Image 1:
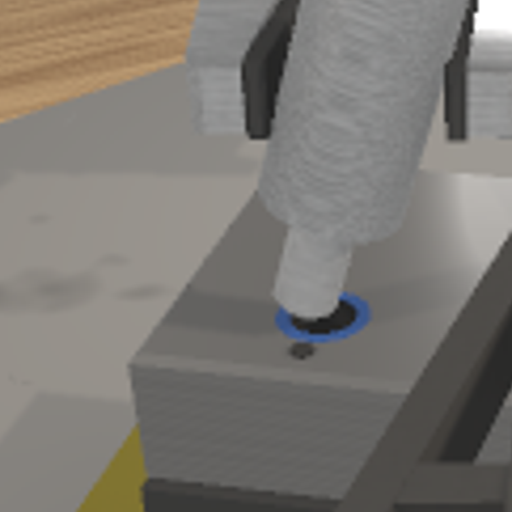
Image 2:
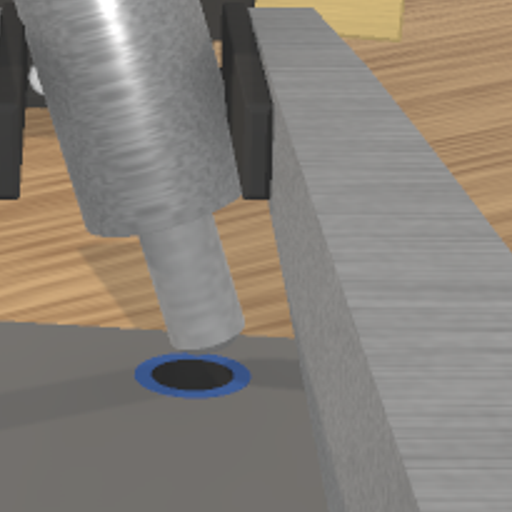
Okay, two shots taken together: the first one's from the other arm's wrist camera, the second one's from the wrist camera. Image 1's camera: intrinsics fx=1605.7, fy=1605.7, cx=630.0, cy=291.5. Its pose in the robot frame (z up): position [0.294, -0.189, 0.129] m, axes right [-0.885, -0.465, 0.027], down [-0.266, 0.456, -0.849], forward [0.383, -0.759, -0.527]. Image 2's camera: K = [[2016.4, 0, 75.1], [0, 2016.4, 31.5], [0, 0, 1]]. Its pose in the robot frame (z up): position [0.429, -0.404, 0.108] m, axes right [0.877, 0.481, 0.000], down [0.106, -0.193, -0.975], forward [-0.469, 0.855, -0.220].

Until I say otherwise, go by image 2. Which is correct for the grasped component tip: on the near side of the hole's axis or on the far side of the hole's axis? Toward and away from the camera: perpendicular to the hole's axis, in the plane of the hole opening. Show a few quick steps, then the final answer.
Image 2: lower end at (211, 343), hole at (192, 375)
Image 1: lower end at (303, 305), hole at (323, 316)
Let g be the gap along the axis, d the offset away from image 2's camera, and s the offset to the right in image 2
s ≈ 1.3 mm
In image 2 it looks 2.3 mm out along the axis: 0.92 g + 0.38 d = 2.3
In image 1 it looks 1.0 mm out along the axis: 0.84 g - 0.52 d + 0.14 s = 1.0
Solving: g = 1.9 mm, d = 1.5 mm
Answer: far side
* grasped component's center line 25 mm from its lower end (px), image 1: (370, 52)
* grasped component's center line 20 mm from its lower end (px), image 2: (132, 83)
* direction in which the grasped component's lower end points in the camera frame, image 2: [0.29, 0.94, 0.20]
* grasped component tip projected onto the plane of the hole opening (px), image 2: (211, 368)
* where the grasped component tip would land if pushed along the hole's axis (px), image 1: (305, 324)
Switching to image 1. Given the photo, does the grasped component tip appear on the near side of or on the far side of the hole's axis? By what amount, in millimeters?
near side, 1.0 mm
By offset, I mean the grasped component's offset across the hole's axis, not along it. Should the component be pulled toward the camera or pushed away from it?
pushed
